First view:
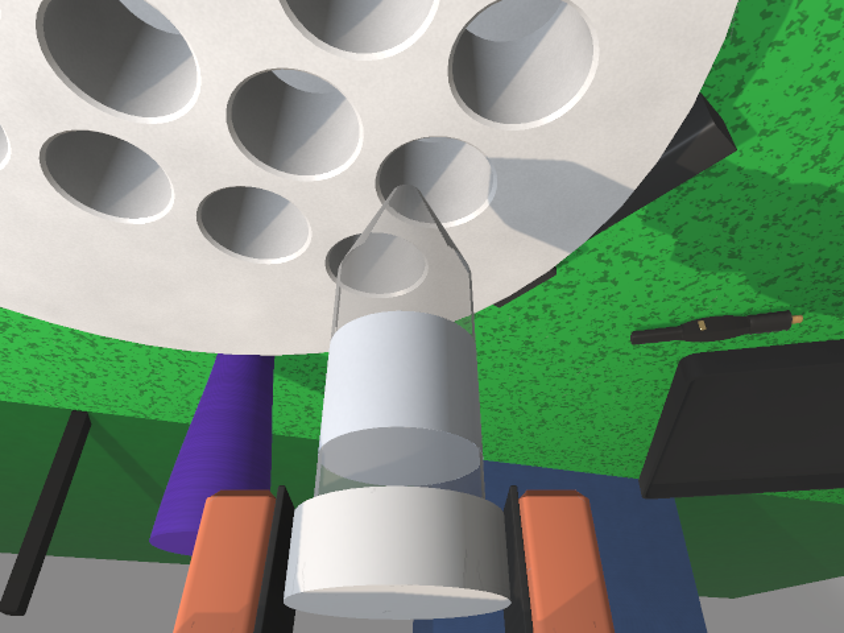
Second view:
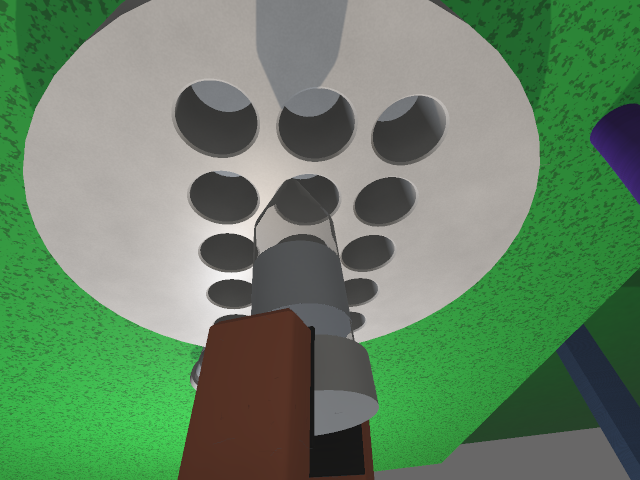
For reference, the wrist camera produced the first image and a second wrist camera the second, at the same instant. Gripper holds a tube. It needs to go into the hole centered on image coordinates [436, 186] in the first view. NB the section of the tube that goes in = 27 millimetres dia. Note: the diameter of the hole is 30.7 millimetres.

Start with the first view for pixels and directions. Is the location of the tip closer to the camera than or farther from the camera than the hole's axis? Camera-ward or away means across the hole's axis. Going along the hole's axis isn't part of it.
Closer

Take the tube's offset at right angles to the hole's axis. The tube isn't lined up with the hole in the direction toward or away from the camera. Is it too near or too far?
Too near

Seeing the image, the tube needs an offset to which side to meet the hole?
The right

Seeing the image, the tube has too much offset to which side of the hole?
The left
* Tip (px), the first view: (406, 195)
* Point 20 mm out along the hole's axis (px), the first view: (437, 242)
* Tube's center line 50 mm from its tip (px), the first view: (402, 395)
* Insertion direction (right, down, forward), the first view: [0.00, -0.83, 0.57]
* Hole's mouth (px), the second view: (317, 127)
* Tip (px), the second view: (291, 185)
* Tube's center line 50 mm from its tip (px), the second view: (299, 294)
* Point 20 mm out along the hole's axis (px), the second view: (322, 156)
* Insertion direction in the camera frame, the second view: [-0.10, -0.73, 0.67]
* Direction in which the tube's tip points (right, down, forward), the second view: [-0.10, -0.73, 0.67]
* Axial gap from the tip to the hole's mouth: 20.1 mm
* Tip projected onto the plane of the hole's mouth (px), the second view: (288, 155)
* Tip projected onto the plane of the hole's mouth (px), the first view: (407, 138)

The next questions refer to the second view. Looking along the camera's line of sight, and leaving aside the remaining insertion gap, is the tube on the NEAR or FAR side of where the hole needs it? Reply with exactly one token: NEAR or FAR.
FAR

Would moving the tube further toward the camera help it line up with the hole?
Yes

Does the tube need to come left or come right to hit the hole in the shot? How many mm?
Right, 13.1 mm
